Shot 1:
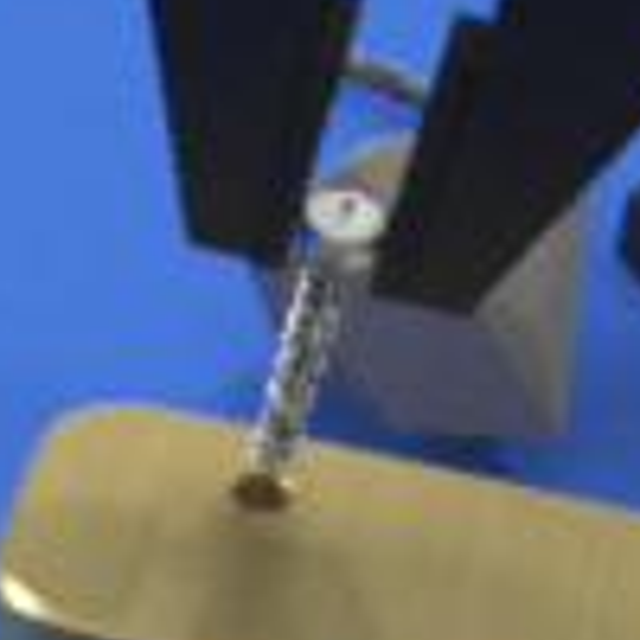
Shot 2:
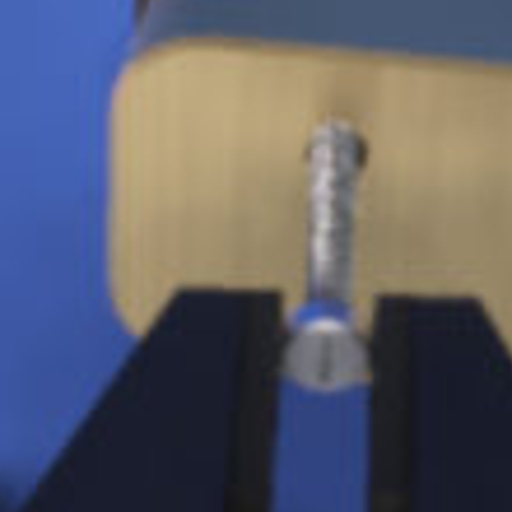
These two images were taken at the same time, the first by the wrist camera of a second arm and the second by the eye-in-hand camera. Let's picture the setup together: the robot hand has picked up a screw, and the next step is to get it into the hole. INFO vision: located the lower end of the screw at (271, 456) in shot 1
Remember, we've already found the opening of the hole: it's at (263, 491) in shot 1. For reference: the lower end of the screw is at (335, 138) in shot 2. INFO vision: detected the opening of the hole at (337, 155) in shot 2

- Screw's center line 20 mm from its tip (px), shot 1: (336, 243)
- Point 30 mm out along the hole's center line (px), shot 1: (335, 125)
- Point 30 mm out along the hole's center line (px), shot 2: (285, 410)
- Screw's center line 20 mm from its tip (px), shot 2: (327, 332)
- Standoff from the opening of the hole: 1.5 mm
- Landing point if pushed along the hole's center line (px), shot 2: (338, 127)
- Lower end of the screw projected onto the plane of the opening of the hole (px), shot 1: (267, 473)

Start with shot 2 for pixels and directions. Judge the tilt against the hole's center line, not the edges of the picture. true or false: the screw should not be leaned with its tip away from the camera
false

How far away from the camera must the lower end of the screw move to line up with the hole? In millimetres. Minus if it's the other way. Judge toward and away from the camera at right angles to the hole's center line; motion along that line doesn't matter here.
2.3

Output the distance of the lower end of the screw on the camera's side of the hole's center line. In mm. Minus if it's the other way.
2.3

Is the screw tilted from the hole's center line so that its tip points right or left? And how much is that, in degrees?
Left, 6°

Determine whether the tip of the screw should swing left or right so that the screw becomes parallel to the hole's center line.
Right

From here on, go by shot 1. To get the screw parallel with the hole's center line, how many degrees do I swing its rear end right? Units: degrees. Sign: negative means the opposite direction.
-4
